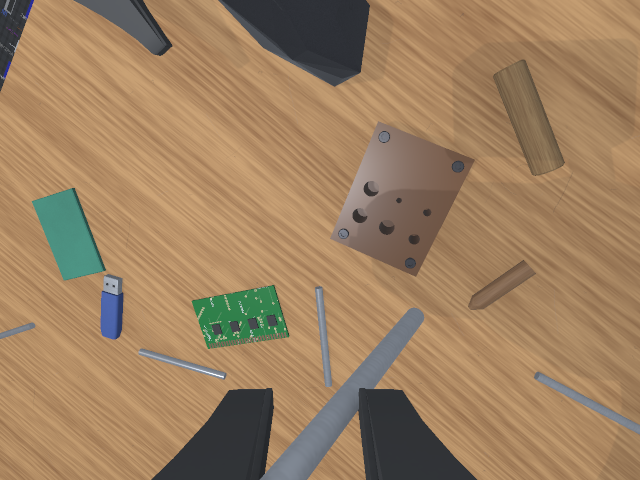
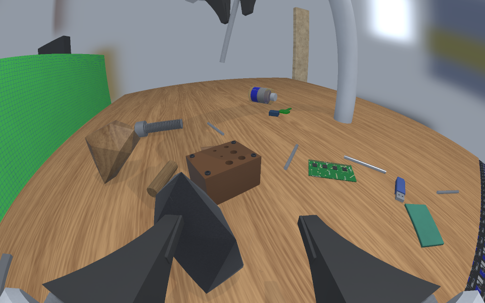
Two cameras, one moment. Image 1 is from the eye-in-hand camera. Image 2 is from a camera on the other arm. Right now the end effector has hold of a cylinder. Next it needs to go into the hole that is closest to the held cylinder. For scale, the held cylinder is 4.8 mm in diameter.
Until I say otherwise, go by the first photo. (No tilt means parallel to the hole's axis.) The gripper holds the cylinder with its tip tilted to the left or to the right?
The tip is tilted to the right.
